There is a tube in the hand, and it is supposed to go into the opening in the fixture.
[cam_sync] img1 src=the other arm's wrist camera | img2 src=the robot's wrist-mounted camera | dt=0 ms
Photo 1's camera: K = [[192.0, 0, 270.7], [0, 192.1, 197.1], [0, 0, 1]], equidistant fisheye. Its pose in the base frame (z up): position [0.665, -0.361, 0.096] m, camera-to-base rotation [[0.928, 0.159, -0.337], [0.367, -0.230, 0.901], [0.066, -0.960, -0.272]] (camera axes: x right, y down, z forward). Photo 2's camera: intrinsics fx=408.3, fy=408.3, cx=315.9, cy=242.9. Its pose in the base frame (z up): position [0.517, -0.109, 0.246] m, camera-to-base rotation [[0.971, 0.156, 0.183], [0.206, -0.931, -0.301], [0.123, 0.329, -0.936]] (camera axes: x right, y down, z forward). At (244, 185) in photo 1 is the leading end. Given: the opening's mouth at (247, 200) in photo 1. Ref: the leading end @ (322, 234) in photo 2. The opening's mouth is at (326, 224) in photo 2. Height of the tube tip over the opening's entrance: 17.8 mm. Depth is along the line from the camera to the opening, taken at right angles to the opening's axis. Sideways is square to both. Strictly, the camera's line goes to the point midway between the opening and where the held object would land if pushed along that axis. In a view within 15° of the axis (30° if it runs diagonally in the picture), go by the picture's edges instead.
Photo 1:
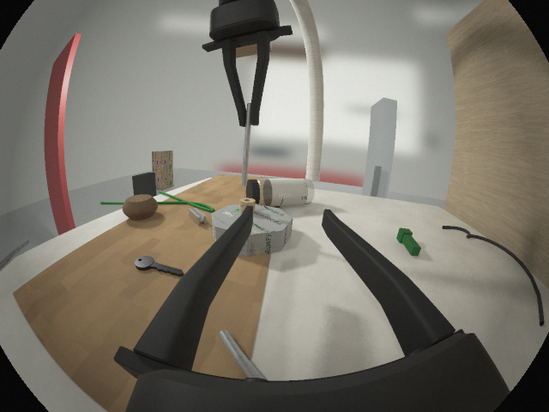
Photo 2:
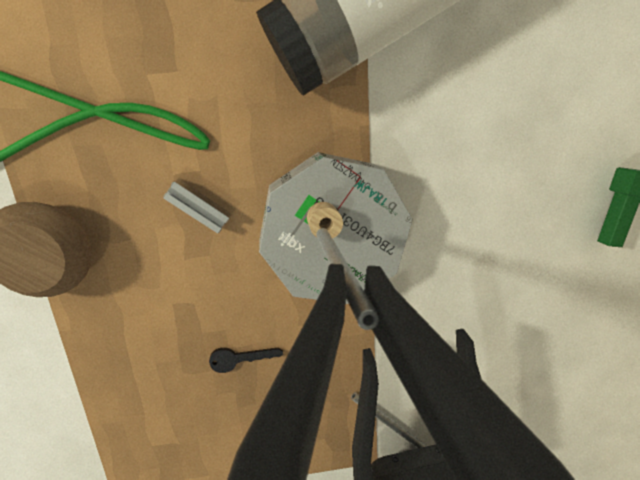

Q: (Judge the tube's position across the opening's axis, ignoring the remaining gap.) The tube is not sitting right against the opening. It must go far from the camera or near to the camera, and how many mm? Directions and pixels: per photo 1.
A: Near to the camera, by 1.3 mm.

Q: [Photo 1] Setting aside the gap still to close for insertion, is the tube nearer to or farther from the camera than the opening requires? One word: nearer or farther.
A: farther

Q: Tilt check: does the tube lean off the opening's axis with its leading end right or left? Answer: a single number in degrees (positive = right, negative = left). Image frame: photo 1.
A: -1

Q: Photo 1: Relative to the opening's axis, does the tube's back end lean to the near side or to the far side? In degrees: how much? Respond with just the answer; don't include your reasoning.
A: 3° to the far side

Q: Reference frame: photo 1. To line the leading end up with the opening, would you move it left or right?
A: Right

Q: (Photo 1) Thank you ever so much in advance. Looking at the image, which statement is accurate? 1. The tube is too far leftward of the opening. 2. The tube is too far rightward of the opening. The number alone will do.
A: 1

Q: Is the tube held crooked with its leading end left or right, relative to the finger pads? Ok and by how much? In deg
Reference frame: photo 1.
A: 7° left
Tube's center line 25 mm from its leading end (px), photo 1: (245, 163)
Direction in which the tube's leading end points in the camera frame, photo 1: [-0.08, 0.97, 0.23]
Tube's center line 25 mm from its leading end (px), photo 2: (330, 248)
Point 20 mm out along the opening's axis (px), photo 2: (332, 235)
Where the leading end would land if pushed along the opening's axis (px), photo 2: (318, 224)
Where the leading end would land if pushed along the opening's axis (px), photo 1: (243, 199)
